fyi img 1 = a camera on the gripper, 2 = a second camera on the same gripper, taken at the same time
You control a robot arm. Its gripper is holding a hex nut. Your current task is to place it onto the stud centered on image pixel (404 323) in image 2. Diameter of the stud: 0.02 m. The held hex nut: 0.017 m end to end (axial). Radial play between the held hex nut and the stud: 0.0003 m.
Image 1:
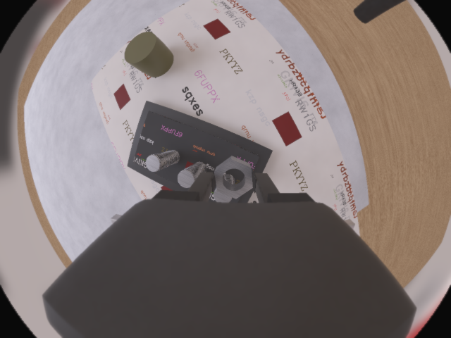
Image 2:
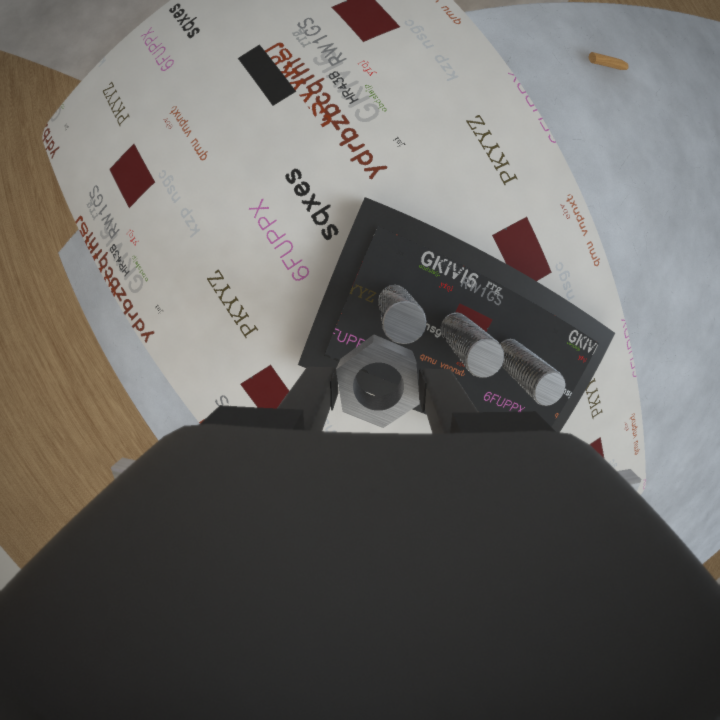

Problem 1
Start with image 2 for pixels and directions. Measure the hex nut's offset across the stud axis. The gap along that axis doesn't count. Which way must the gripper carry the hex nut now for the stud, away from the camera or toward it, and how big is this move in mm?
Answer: Toward the camera, 20.2 mm.
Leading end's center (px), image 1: (233, 174)
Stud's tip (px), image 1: (222, 195)
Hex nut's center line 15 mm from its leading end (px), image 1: (233, 179)
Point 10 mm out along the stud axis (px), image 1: (221, 199)
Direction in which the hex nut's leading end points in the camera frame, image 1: [0.06, -0.26, 0.96]
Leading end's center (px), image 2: (378, 374)
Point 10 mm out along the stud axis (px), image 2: (407, 328)
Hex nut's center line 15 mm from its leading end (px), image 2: (378, 385)
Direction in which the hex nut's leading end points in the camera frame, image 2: [0.06, -0.26, 0.96]
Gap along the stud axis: 1.5 mm
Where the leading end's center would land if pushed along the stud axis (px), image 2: (378, 373)
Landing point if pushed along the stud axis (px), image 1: (234, 173)

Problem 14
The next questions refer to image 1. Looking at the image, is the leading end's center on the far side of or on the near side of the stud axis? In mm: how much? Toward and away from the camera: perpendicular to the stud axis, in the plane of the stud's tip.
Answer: Near side, 25.3 mm

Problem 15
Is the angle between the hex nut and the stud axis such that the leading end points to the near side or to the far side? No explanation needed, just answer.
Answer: Near side

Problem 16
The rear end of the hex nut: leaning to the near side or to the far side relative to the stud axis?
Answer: Far side
